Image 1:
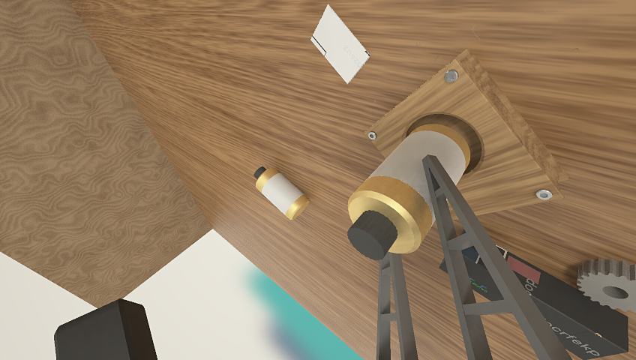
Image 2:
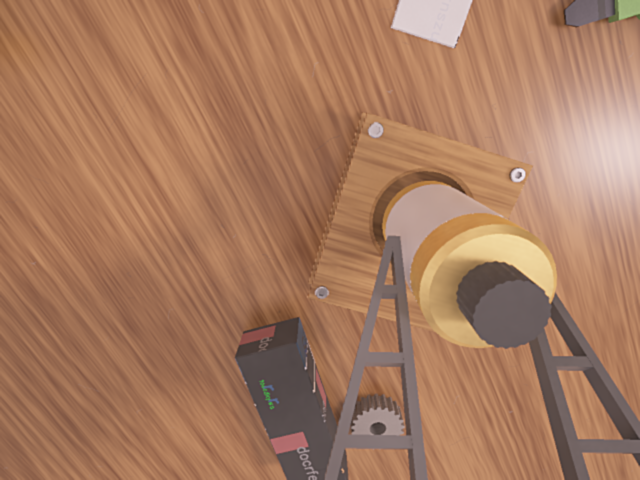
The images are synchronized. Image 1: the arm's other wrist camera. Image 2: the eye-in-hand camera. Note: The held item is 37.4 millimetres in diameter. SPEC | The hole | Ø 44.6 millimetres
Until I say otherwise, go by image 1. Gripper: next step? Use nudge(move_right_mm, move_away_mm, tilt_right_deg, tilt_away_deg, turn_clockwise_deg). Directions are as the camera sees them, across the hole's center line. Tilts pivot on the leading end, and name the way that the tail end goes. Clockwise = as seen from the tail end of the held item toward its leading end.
nudge(0.4, 0.0, 0, 0, 0)
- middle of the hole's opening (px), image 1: (438, 149)
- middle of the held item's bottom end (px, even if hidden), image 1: (436, 151)
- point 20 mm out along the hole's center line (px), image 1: (425, 166)
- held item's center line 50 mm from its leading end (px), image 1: (397, 201)
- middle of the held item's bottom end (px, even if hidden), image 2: (424, 222)
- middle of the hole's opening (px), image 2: (422, 221)
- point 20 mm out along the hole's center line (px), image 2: (435, 235)
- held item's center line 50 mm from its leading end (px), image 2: (465, 266)
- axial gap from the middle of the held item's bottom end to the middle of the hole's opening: 2.7 mm
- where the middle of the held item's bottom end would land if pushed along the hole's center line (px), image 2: (422, 220)
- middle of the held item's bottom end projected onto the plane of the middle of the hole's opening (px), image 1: (438, 148)
